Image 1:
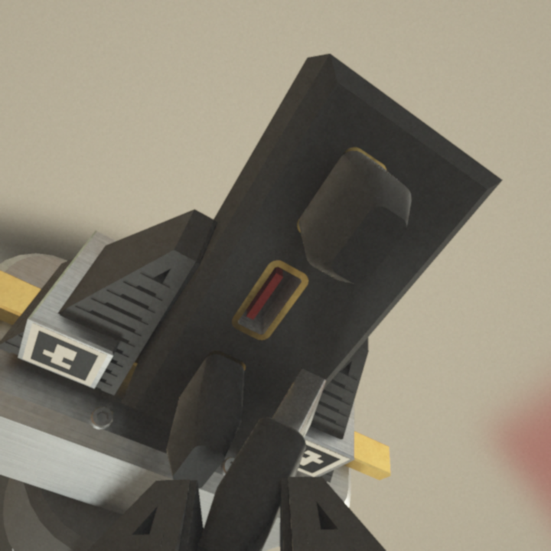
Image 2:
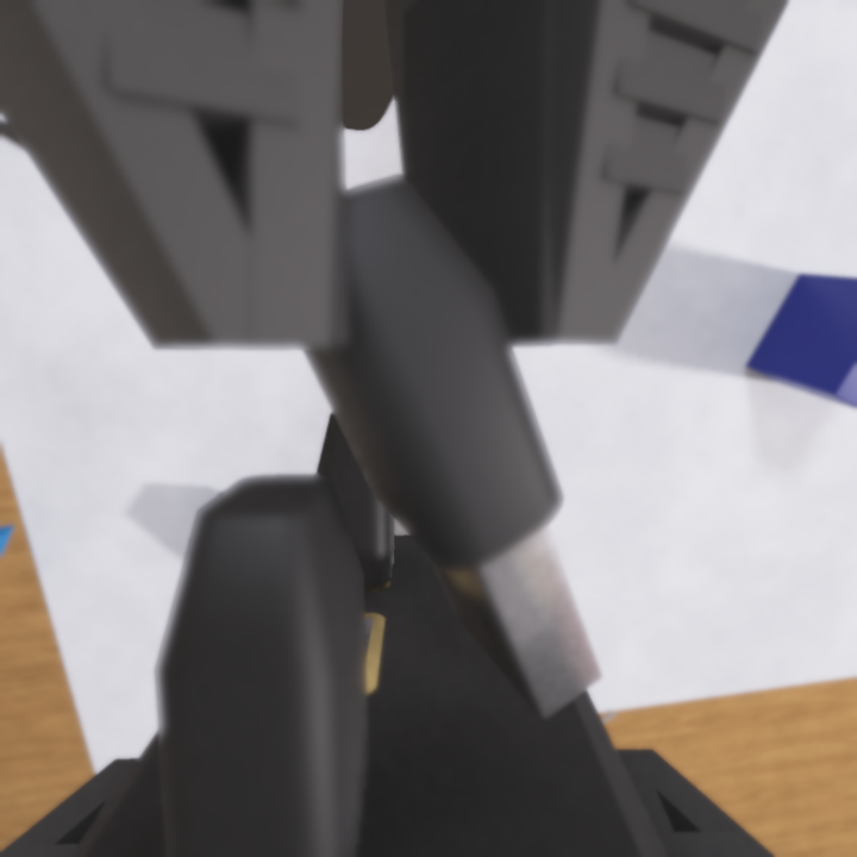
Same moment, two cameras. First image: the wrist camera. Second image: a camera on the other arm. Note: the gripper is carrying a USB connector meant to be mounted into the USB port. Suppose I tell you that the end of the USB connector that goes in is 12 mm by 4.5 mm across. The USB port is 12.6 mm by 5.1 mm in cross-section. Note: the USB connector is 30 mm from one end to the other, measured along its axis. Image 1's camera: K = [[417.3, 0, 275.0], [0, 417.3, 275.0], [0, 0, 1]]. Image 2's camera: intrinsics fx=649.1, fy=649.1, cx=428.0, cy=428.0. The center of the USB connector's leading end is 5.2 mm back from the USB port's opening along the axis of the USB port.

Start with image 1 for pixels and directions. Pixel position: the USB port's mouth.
(269, 302)
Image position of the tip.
(306, 396)
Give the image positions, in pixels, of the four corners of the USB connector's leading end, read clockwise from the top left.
(301, 367), (326, 379), (310, 424), (288, 412)
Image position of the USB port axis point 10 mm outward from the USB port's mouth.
(270, 337)
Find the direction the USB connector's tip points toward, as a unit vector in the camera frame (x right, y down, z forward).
[0.42, -0.45, 0.78]
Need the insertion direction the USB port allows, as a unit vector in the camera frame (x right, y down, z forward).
[-0.03, -0.45, 0.89]
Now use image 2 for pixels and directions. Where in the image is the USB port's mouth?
(336, 650)
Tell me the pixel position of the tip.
(522, 644)
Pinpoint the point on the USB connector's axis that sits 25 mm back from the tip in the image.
(372, 293)
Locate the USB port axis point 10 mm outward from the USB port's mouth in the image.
(333, 532)
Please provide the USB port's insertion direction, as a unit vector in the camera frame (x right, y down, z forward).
[0.01, 0.99, 0.13]
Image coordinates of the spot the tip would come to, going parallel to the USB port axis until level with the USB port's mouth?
(521, 717)
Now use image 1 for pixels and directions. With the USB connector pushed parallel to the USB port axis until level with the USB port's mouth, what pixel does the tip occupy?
(303, 376)
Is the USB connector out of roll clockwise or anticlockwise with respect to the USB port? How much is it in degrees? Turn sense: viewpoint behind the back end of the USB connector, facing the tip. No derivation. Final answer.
Anticlockwise, 20 deg
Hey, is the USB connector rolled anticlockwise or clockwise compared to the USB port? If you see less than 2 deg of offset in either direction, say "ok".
Anticlockwise
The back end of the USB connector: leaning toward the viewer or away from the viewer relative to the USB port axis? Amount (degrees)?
Away, 1 deg
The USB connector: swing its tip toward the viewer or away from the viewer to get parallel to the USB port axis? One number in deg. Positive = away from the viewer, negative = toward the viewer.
1
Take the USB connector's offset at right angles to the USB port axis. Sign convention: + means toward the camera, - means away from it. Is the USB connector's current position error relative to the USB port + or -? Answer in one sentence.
The error is -.
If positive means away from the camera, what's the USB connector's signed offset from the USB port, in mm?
+16.4 mm
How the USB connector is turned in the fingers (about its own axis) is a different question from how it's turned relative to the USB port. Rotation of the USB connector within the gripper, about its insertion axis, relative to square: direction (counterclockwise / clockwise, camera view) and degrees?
clockwise, 11°
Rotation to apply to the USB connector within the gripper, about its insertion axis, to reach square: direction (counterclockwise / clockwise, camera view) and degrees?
counterclockwise, 11°
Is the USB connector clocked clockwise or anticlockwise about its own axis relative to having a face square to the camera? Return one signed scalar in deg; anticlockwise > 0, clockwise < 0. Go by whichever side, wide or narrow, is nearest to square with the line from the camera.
7
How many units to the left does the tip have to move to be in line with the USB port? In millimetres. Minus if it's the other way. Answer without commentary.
4.8
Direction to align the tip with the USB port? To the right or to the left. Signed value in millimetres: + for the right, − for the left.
-4.8
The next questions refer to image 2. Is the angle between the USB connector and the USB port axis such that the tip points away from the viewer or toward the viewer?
Away
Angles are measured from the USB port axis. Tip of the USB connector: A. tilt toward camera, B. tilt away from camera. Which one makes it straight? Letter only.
A
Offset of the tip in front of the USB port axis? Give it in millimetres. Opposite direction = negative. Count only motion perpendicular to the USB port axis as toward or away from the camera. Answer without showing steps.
10.4
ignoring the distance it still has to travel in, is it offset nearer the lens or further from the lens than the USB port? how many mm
nearer the lens, 10.4 mm
